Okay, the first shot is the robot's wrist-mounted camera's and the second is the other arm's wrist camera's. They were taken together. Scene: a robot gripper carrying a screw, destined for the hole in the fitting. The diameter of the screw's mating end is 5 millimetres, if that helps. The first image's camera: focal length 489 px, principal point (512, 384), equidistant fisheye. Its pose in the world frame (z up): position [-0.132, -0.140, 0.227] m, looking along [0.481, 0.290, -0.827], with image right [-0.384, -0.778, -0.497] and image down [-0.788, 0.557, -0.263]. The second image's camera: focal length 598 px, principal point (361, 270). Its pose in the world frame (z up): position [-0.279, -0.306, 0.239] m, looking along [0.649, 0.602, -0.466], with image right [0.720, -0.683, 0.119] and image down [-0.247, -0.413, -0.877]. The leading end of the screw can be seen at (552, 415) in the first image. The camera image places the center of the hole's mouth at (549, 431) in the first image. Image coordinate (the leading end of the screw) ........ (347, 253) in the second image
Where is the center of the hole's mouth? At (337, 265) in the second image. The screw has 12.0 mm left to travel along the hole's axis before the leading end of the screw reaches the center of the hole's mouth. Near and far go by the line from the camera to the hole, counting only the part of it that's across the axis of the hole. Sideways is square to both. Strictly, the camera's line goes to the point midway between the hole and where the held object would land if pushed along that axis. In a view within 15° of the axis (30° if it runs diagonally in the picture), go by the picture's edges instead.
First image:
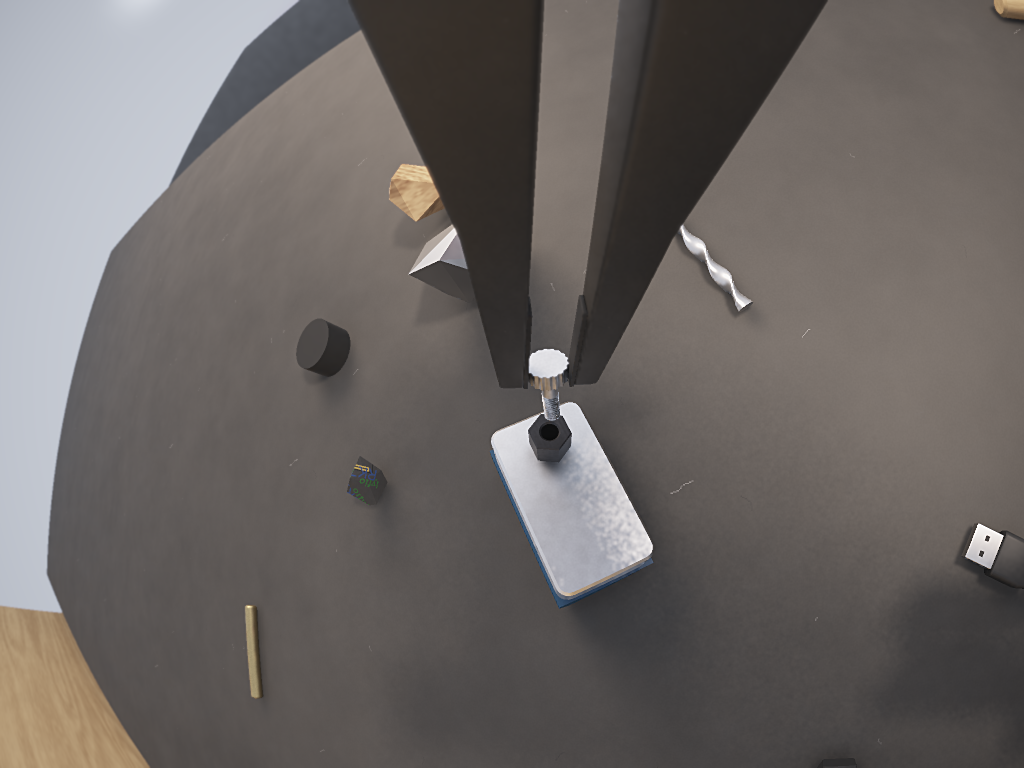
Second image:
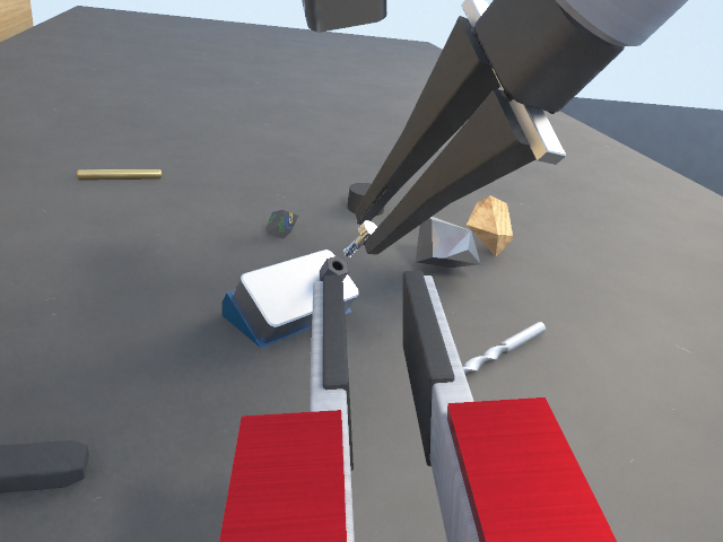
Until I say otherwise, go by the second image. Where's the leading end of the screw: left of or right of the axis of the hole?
Right
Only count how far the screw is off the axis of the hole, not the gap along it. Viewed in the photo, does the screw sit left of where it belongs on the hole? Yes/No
No
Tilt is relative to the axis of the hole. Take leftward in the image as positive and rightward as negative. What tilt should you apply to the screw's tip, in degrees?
-11°
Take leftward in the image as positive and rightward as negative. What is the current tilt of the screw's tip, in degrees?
11°
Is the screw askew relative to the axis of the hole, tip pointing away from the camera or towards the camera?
Towards
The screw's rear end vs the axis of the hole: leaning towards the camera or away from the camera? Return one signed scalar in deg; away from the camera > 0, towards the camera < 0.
13
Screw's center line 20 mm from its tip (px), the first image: (547, 367)
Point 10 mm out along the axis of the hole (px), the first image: (549, 418)
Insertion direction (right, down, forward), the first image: [0.08, 0.49, 0.87]
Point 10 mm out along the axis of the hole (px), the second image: (345, 254)
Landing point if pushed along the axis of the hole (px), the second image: (338, 266)
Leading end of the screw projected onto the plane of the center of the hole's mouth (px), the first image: (552, 430)
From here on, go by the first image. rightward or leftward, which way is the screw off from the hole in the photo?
rightward
